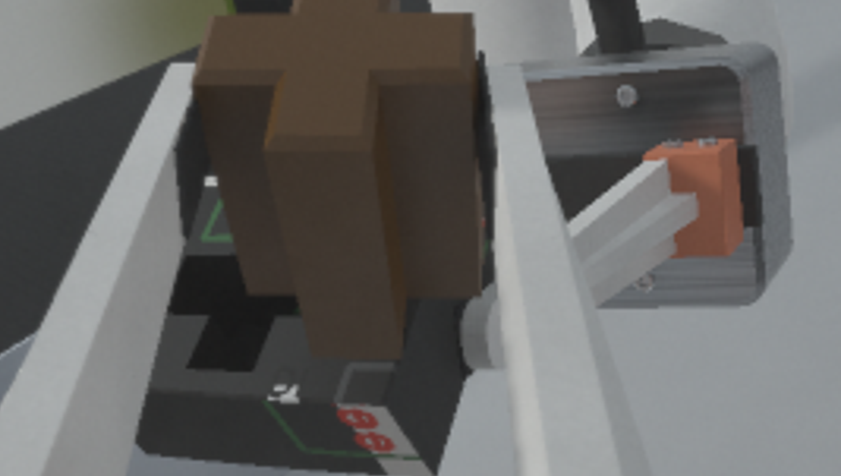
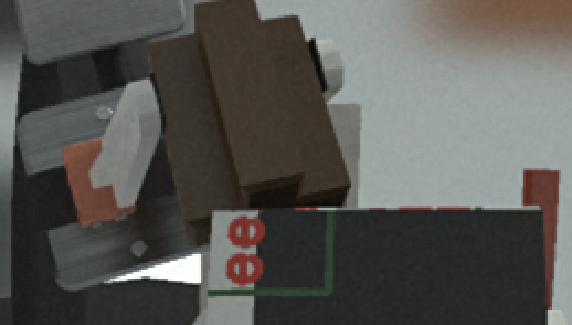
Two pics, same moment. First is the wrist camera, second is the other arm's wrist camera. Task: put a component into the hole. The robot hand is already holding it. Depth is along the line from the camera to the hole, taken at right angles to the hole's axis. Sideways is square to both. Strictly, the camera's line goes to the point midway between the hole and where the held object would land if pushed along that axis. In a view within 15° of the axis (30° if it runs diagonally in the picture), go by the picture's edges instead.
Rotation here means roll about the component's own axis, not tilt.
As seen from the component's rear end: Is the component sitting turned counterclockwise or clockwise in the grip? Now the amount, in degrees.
4° clockwise
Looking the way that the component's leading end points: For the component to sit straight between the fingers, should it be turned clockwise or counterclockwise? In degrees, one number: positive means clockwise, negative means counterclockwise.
-4
